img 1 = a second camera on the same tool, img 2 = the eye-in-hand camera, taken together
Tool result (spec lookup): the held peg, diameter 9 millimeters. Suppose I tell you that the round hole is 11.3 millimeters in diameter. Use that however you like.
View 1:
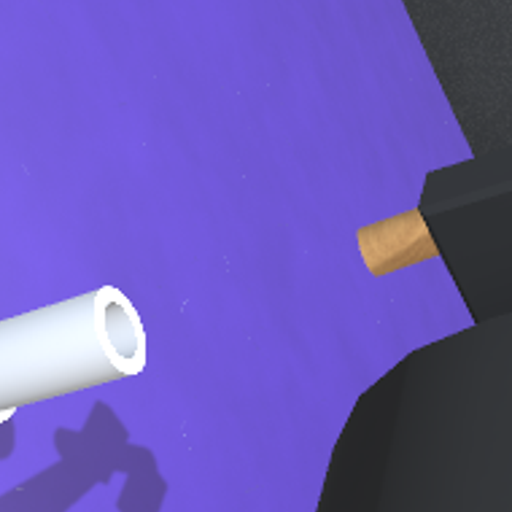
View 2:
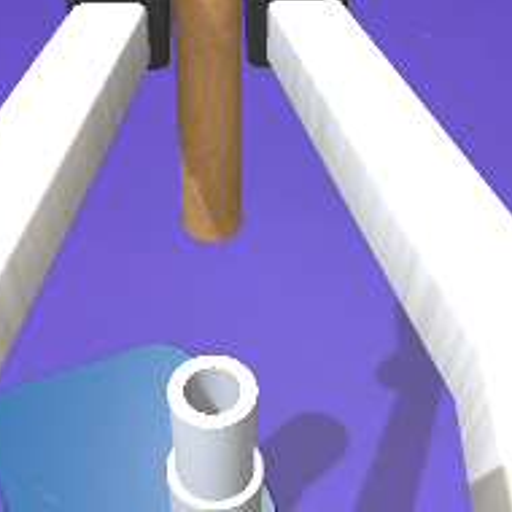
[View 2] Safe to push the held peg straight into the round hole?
Yes. It's lined up and straight, so slide it straight in.
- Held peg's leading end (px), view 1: [368, 252]
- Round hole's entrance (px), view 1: [120, 330]
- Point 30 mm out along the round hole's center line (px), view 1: [258, 286]
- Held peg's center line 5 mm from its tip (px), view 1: [394, 243]
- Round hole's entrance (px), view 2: [212, 390]
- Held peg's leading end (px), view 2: [212, 219]
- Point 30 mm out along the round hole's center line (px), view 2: [209, 300]
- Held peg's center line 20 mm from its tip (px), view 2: [209, 127]
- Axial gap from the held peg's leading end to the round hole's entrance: 51.4 mm
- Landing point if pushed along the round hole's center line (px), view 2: [216, 390]
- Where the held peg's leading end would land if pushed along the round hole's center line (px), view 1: [122, 333]
